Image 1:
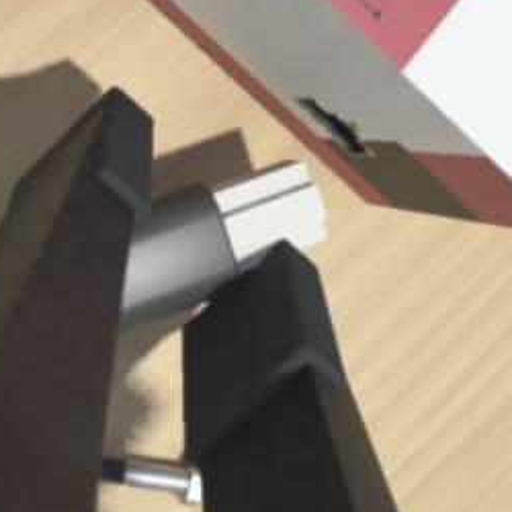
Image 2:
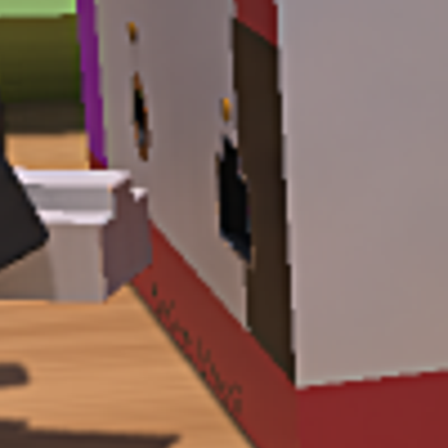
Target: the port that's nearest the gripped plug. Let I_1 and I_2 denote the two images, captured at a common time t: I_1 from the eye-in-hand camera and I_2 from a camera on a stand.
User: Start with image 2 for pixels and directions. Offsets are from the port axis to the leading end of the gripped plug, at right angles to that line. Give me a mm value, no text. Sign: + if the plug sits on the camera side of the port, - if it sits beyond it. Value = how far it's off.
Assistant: 4
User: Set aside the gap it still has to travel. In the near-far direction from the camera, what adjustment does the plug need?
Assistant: Move it farther from the camera.
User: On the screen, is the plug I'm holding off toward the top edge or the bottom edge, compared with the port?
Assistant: bottom
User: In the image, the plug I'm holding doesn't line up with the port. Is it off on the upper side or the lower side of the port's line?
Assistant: lower
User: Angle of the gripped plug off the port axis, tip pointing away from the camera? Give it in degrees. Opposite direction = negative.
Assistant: -30
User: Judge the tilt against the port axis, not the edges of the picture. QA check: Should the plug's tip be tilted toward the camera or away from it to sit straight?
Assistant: The tip should be tilted 30° away from the camera.
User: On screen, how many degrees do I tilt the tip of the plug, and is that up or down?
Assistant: 7°, up
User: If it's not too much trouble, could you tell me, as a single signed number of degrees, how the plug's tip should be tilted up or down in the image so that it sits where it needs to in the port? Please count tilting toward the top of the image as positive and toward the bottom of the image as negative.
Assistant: +7°
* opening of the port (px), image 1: [332, 126]
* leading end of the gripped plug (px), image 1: [308, 197]
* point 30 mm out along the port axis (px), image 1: [201, 288]
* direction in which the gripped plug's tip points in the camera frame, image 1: [0.91, -0.31, 0.26]
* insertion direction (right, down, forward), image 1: [0.63, -0.75, 0.18]
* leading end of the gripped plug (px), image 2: [127, 244]
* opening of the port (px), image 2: [233, 209]
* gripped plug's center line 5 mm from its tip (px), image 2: [69, 242]
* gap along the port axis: 10 mm
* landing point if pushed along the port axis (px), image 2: [245, 232]
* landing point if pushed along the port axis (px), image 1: [350, 145]
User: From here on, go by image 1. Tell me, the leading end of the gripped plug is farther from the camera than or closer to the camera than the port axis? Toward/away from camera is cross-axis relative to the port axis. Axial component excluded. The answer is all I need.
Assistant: farther
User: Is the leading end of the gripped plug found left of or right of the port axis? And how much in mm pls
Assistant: 4 mm right
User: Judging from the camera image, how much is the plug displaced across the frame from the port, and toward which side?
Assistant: 4 mm toward the right
